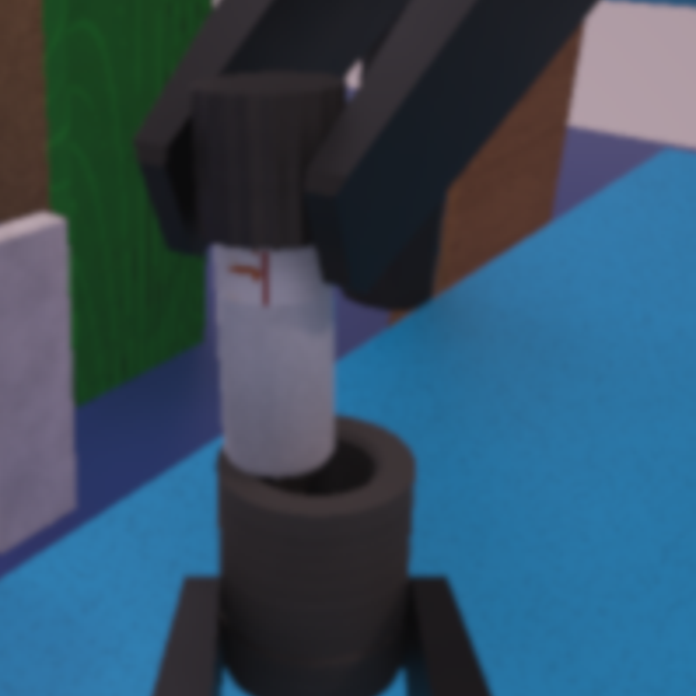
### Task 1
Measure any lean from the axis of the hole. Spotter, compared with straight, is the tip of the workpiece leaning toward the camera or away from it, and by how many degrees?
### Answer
Toward the camera, 3°

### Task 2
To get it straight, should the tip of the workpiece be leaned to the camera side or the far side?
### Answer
Lean it 3° to the far side.

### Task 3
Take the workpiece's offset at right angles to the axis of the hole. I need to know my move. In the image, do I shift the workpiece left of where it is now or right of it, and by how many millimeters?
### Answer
Right of it, 3.8 mm

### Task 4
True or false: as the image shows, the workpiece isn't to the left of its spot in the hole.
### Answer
False
